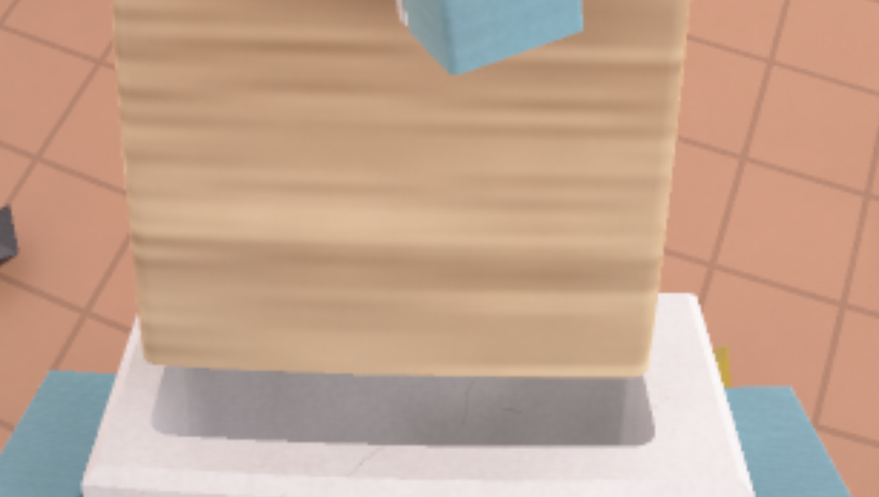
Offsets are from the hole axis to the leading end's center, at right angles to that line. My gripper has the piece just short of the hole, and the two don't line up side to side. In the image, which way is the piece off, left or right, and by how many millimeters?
Left, 0.7 mm
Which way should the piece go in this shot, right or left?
It should go right.
